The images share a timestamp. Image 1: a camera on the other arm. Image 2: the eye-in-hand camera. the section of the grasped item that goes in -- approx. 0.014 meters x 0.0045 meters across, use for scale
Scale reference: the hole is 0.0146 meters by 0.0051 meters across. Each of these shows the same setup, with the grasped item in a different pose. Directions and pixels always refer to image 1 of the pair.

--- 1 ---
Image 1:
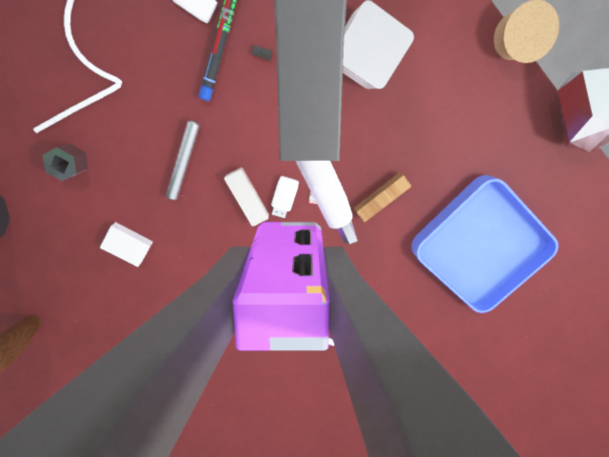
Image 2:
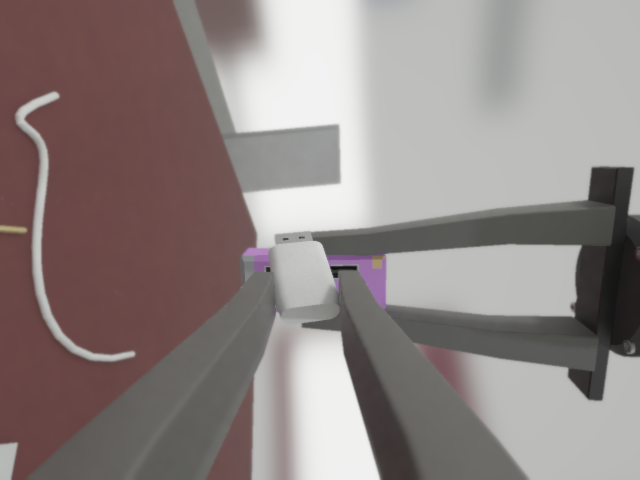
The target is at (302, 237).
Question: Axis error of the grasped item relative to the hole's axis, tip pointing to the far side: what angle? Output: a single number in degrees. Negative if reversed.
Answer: +14

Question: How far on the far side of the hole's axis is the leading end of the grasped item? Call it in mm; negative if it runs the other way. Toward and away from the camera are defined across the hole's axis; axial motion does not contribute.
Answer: -3.3

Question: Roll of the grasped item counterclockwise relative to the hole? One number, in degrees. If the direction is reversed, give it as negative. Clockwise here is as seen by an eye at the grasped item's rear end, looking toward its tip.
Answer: 0

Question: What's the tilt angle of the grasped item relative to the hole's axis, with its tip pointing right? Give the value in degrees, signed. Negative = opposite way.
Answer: +24

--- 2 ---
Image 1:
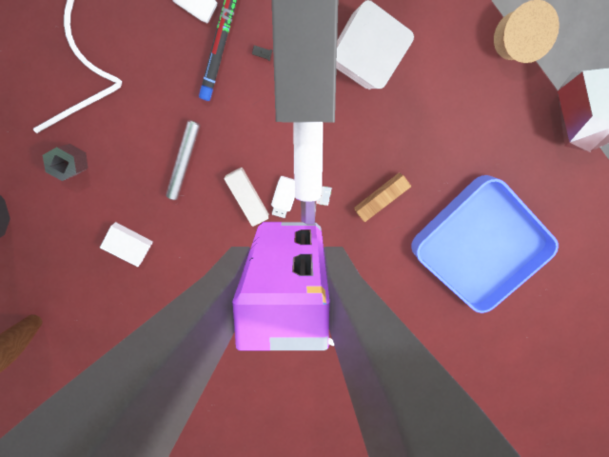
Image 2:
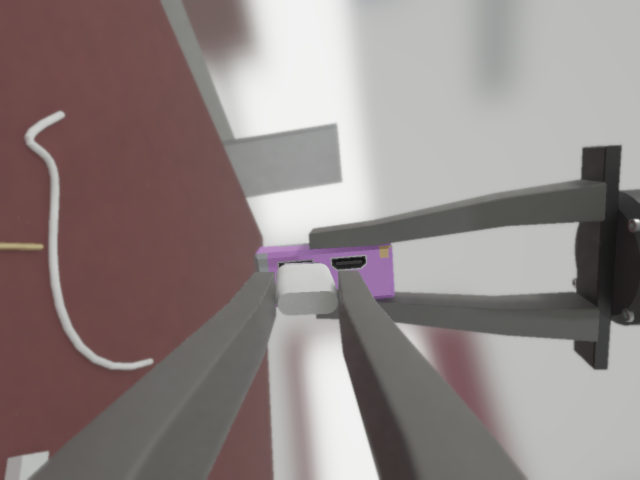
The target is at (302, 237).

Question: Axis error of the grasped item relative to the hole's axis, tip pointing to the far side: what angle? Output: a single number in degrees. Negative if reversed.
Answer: +6

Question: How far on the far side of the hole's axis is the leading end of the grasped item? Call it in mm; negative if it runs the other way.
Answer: -3.2

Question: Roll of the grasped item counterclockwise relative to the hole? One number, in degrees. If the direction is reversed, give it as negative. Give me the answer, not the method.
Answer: -4

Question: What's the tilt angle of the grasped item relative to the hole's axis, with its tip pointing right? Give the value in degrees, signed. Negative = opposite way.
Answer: 0

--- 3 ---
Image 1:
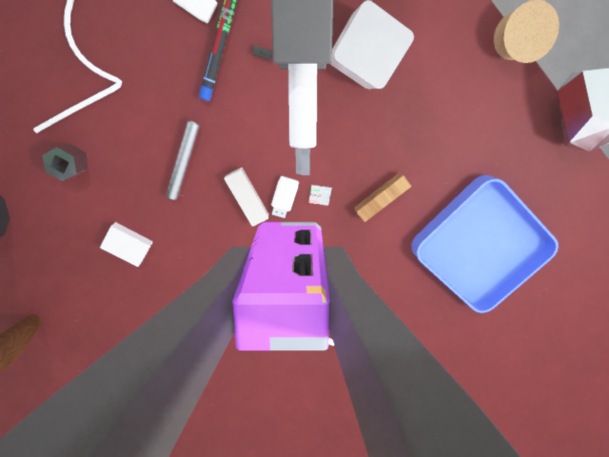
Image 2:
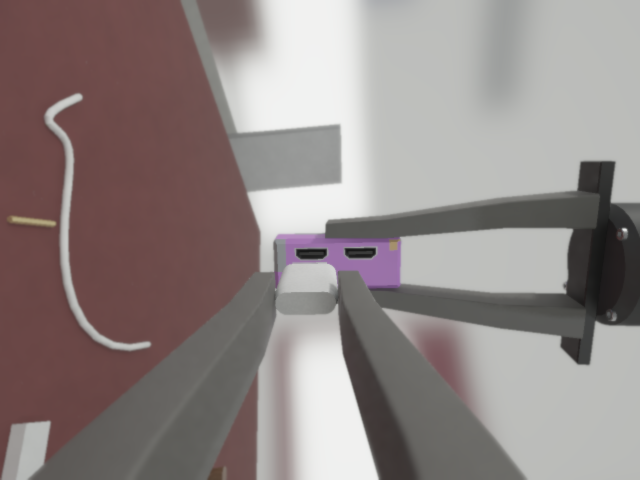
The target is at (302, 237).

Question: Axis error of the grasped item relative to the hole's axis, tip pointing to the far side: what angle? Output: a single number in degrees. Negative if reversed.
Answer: 0

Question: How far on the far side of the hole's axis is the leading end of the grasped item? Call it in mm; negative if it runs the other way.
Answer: 0.0

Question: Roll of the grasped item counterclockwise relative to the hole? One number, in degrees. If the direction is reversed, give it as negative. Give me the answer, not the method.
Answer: 0

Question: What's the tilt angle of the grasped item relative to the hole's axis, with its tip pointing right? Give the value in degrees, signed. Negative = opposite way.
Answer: 0

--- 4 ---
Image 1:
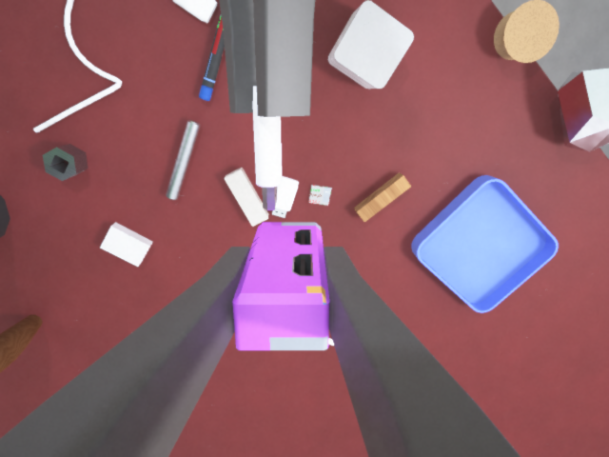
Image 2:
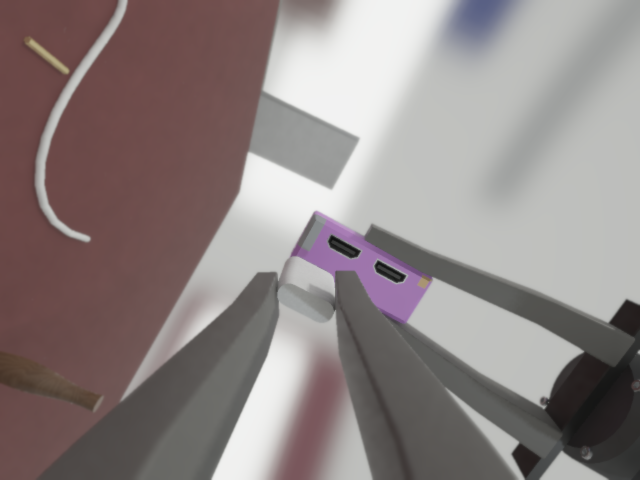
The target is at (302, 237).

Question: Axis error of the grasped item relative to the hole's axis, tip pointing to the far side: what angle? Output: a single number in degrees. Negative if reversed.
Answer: 0

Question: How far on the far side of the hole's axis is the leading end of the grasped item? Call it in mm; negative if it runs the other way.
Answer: +10.0

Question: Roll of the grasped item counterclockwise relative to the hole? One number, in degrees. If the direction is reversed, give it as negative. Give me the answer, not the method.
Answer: 0

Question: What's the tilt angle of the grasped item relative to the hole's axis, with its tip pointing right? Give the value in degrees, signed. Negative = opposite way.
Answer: 0

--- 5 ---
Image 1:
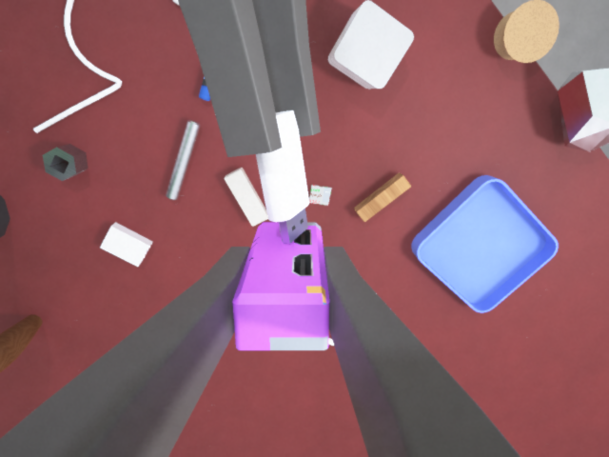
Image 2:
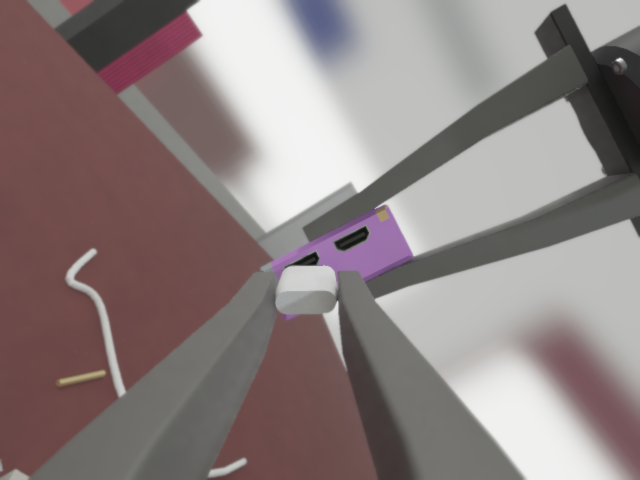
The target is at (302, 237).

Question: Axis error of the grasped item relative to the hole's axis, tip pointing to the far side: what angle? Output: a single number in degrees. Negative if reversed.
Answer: +1

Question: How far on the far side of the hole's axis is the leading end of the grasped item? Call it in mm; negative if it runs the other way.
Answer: -1.3

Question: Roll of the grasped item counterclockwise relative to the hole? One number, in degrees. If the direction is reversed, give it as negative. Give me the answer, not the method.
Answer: -27

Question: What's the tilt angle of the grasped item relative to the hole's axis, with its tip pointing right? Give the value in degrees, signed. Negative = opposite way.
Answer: +9
